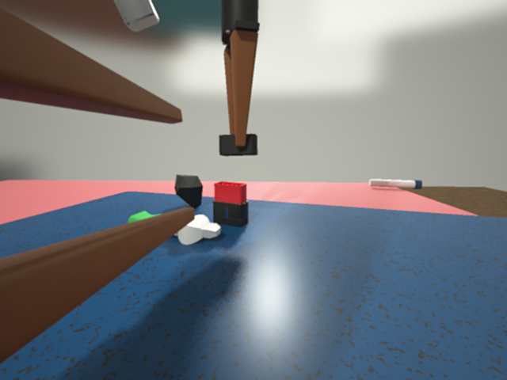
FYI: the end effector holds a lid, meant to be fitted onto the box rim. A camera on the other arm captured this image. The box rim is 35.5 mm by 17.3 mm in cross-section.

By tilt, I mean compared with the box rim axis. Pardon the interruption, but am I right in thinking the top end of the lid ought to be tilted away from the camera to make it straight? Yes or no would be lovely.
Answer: No
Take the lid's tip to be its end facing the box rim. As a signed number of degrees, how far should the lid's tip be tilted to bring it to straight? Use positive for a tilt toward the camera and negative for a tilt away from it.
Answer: -8.1°
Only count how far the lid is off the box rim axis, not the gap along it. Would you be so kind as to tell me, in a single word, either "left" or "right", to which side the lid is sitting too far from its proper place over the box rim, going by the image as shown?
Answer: right
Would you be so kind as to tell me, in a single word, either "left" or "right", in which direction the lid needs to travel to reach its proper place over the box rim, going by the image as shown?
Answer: left
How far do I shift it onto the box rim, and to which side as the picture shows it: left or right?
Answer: 9.8 mm to the left
